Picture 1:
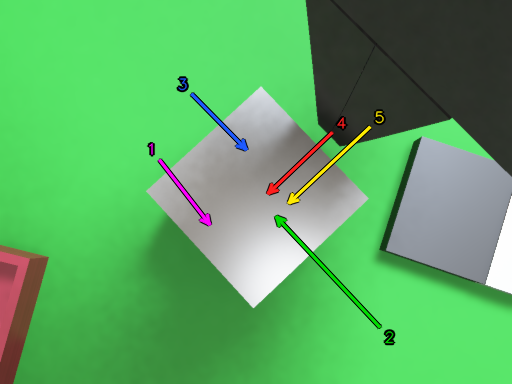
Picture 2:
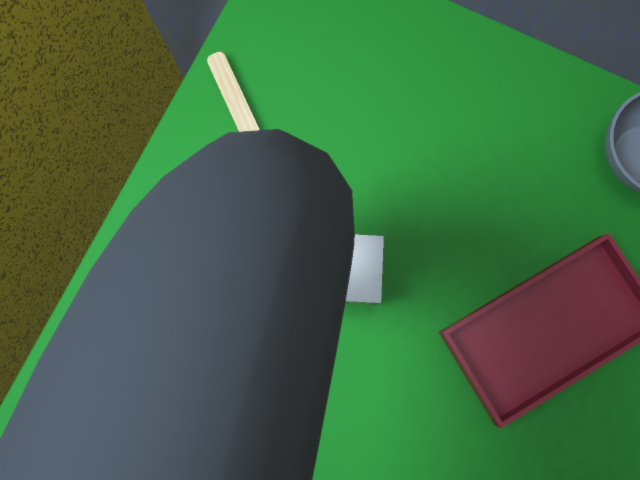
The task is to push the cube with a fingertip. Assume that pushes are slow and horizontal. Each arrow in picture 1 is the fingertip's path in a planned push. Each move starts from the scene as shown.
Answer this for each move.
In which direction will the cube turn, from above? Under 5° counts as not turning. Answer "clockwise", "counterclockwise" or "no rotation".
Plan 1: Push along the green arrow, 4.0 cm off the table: no rotation
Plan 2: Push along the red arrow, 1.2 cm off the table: no rotation
